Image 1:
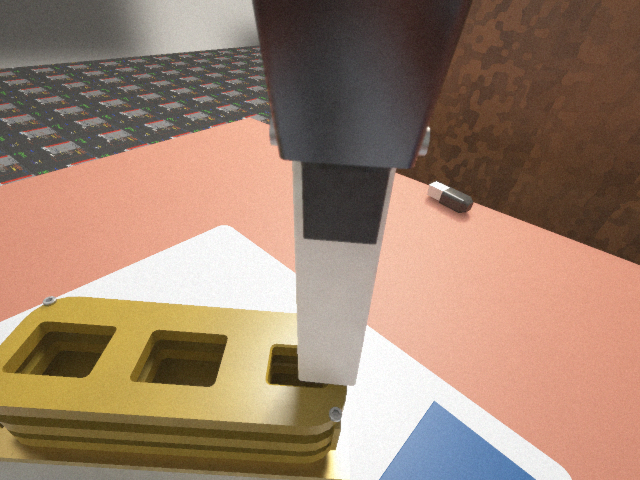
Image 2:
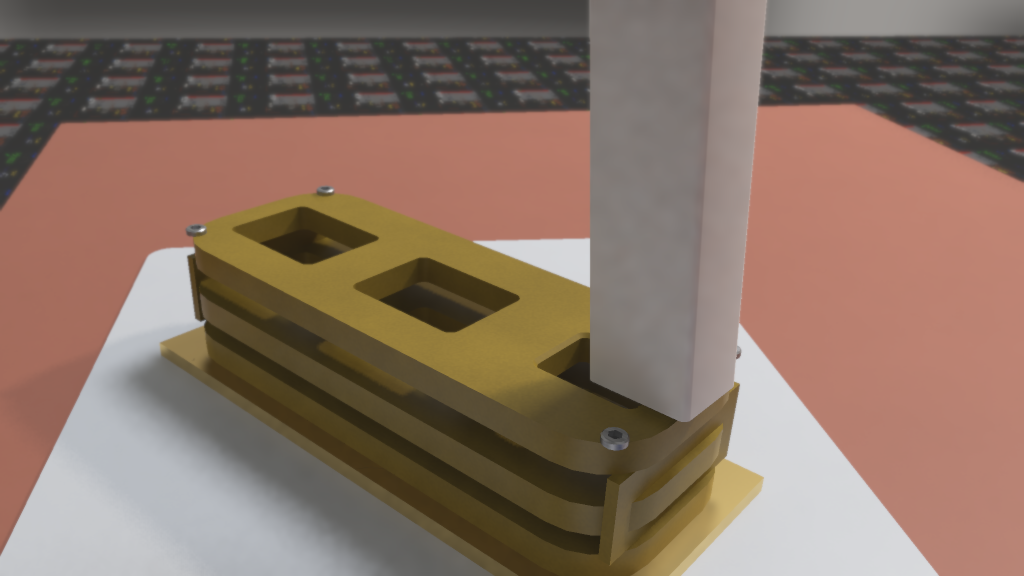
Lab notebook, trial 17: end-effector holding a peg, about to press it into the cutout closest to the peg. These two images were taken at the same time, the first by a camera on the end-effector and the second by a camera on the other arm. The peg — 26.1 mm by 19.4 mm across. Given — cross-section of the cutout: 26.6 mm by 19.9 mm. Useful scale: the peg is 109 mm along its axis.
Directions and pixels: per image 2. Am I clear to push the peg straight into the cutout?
No. Tilt the peg's tail end 5° right, pivoting on its lower end. Turn it 4° counterclockwise, as seen from its tail end. Shift the peg 12.4 mm left and 6.6 mm farther from the camera. Then slide it straight in.
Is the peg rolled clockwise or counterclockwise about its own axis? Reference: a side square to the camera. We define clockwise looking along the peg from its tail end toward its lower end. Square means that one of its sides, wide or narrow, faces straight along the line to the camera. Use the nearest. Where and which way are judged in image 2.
Clockwise
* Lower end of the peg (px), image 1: [328, 363]
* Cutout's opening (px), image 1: [298, 365]
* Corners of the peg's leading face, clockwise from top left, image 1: [303, 342], [356, 348], [356, 386], [297, 380]
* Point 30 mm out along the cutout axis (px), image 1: [301, 323]
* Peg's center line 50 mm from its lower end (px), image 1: [333, 293]
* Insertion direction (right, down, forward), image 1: [-0.09, 0.79, 0.60]
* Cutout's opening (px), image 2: [606, 367]
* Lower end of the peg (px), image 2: [660, 381]
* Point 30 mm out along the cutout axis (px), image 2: [618, 248]
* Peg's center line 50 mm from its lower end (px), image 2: [670, 163]
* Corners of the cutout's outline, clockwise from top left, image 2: [533, 362], [584, 332], [678, 372], [630, 408]
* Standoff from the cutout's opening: 2.4 mm
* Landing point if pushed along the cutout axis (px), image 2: [659, 390]
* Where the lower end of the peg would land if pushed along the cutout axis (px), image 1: [327, 366]
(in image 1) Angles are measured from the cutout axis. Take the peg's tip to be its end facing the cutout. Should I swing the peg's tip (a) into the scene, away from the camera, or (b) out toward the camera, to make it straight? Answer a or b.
b
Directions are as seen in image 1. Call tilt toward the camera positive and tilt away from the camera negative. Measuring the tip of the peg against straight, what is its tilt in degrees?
-4°
